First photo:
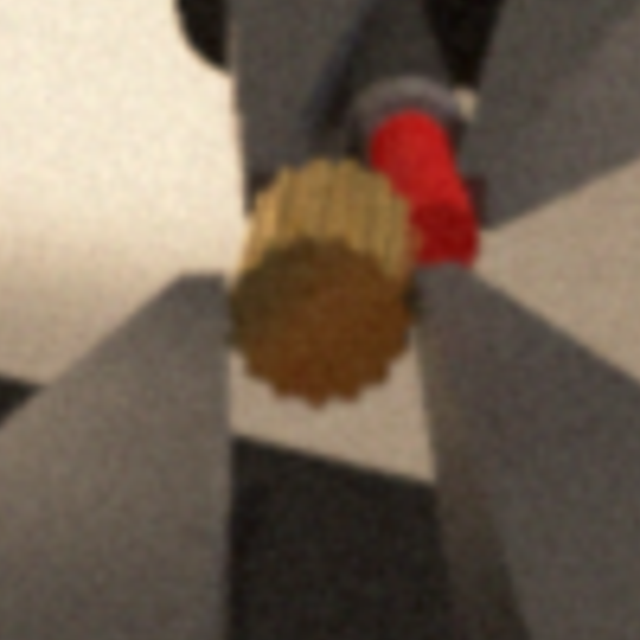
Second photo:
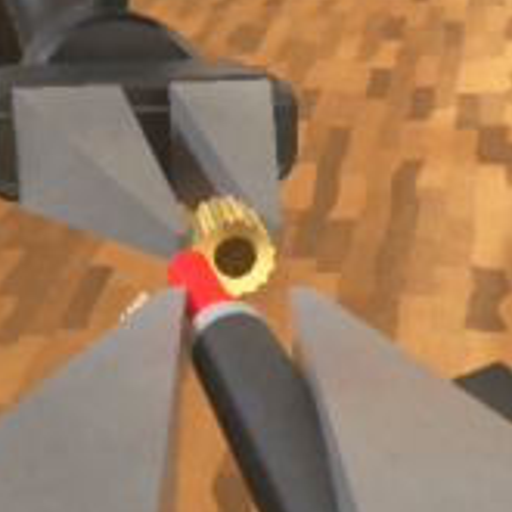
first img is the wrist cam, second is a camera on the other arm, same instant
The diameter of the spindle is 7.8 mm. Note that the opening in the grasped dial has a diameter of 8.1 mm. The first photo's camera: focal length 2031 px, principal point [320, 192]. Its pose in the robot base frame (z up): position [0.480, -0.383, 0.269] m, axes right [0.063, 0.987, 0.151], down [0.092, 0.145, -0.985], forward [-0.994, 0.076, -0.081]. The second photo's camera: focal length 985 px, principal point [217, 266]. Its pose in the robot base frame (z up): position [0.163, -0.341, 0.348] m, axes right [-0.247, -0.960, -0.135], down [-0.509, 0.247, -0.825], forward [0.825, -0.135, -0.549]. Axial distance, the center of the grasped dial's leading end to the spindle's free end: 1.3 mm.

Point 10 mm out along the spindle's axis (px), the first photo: [445, 283]
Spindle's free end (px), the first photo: [435, 245]
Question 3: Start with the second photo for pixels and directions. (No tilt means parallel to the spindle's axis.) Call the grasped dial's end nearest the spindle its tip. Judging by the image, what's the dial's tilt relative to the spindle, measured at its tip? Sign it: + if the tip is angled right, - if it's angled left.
-6°
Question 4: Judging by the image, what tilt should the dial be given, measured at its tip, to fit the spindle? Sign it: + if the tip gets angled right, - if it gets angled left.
6°
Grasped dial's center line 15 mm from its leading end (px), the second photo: [225, 235]
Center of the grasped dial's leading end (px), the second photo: [235, 257]
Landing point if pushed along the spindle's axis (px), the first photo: [332, 234]
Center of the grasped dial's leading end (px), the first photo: [332, 239]
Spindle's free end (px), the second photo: [188, 270]
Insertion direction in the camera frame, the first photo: [-0.03, -0.29, 0.96]
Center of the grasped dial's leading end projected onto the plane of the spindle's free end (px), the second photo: [236, 260]
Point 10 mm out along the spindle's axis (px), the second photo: [178, 252]
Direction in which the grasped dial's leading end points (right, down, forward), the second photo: [0.12, 0.30, -0.95]
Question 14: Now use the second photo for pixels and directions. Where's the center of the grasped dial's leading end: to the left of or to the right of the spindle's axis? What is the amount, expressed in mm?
Right, 8.8 mm
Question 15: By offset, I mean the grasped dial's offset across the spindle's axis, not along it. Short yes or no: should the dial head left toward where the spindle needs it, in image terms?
Yes
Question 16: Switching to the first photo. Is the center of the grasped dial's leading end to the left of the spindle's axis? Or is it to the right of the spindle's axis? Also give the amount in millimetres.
Left, 8.5 mm
